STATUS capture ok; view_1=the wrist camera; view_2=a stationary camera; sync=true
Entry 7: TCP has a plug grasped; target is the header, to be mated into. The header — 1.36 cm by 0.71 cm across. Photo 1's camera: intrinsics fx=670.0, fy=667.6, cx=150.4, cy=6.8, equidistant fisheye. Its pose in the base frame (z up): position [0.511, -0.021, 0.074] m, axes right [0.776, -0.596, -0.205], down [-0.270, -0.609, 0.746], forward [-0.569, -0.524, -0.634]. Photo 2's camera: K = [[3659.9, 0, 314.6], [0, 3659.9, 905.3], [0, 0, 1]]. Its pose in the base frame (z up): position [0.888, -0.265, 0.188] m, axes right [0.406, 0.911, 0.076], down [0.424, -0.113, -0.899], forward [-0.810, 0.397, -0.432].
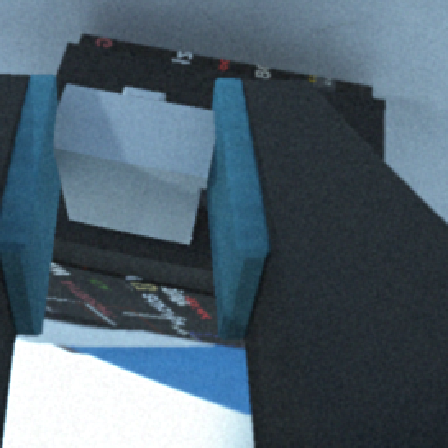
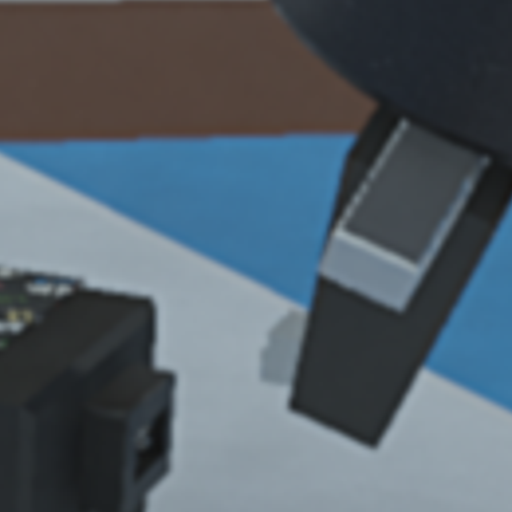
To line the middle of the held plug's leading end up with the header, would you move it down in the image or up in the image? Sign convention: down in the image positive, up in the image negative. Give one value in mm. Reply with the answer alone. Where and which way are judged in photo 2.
15.6

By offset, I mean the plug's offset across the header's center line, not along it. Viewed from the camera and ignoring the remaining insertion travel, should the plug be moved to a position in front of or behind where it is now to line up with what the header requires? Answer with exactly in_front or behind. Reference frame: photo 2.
behind

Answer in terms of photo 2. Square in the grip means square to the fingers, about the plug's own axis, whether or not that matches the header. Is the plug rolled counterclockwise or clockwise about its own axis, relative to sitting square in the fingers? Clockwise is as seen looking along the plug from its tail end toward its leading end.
Clockwise

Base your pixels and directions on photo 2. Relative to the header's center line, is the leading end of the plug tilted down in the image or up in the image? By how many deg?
Up, 2°

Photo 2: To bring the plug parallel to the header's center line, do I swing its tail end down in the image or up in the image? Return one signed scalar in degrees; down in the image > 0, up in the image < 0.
-2
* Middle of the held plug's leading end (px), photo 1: x=135, y=207
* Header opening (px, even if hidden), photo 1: x=179, y=153
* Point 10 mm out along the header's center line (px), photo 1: x=184, y=117
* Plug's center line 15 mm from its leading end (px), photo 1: x=133, y=133
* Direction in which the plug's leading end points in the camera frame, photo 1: [-0.01, 0.69, 0.73]
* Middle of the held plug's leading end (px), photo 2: x=273, y=344
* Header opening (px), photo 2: x=150, y=444
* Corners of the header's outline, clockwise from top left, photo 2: x=136, y=433, x=167, y=404, x=164, y=455, x=133, y=485
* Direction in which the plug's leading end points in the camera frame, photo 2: [-0.97, -0.21, 0.15]
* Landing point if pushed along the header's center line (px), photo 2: x=164, y=327
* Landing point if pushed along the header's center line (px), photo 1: x=134, y=251
